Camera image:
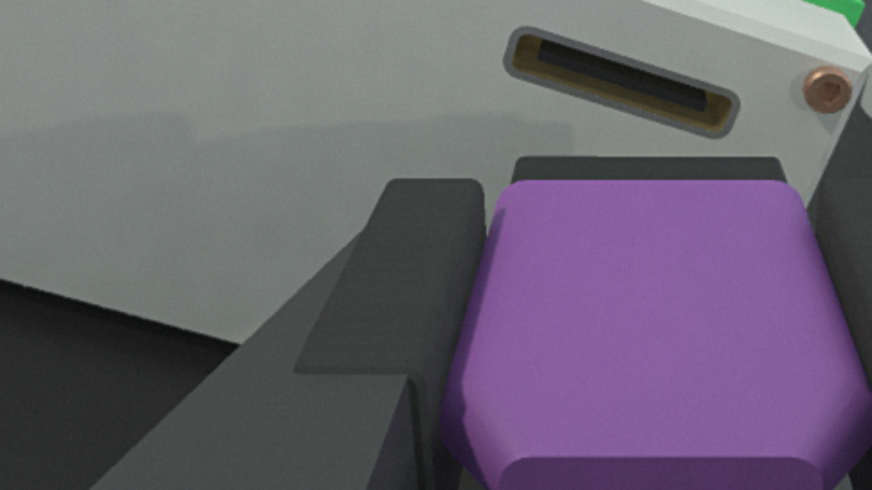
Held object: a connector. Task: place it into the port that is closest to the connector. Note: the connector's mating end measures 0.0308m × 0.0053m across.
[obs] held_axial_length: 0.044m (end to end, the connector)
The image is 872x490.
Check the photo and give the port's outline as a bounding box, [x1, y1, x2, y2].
[508, 30, 735, 134]
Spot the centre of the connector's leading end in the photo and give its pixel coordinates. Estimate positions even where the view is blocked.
(648, 175)
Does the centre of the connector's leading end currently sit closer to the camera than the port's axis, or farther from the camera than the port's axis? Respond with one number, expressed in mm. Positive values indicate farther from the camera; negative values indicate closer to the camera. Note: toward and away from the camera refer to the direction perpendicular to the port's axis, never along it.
2
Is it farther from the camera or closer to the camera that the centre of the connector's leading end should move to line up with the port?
Closer
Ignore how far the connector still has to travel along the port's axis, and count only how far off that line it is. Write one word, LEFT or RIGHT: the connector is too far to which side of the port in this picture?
RIGHT
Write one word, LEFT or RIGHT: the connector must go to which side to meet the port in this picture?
LEFT
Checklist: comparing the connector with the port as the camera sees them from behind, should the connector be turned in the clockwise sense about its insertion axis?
Yes
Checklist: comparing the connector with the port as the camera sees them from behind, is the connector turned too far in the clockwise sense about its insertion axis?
No
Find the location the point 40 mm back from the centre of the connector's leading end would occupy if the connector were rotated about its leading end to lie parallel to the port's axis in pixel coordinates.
(659, 445)
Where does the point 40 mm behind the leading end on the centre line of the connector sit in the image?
(658, 443)
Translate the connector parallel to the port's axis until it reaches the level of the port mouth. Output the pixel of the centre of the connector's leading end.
(644, 99)
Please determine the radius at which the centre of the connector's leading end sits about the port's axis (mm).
4 mm
